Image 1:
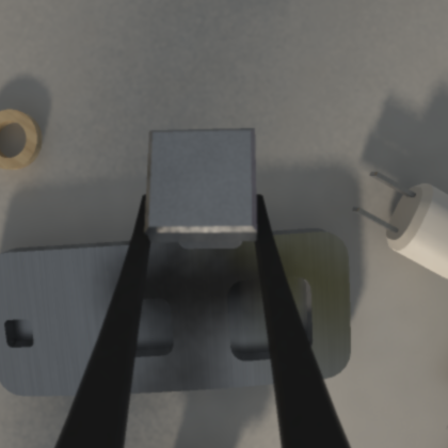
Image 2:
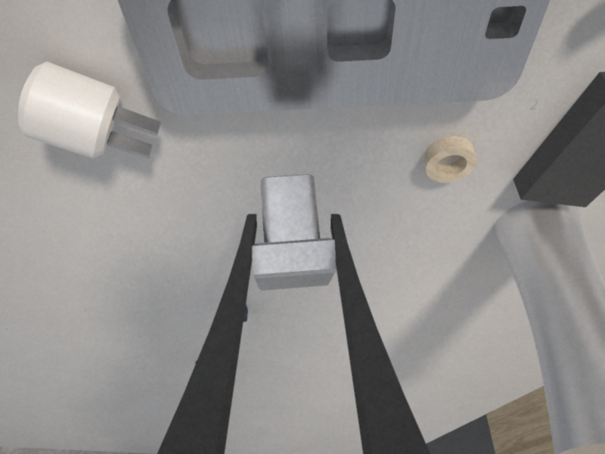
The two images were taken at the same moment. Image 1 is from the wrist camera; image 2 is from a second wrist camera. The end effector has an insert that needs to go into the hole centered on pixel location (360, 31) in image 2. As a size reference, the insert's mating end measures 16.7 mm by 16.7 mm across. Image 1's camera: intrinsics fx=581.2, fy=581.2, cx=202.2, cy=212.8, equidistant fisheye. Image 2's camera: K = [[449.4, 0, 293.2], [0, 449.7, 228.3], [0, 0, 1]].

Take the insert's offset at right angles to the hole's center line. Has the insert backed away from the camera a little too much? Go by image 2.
Yes
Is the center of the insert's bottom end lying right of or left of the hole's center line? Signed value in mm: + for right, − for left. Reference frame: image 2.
-23.9
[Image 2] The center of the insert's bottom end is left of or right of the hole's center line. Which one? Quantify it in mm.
23.9 mm left
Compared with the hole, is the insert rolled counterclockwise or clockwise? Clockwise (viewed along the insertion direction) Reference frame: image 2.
clockwise
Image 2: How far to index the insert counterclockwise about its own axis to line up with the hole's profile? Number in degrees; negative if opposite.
4
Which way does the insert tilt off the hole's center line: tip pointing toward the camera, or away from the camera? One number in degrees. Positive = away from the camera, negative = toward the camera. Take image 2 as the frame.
-20
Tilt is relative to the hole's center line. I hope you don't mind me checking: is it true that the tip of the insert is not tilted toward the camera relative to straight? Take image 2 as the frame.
No
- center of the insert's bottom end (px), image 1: (210, 217)
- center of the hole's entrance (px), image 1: (142, 328)
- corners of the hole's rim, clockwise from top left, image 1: (109, 301), (169, 297), (174, 355), (115, 358)
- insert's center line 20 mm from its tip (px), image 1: (204, 194)
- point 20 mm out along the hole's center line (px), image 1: (135, 346)
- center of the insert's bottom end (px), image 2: (287, 185)
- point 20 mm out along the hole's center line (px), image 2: (365, 72)
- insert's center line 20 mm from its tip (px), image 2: (292, 245)
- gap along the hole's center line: 26.6 mm
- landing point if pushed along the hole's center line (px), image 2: (288, 129)
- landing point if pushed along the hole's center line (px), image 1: (208, 211)
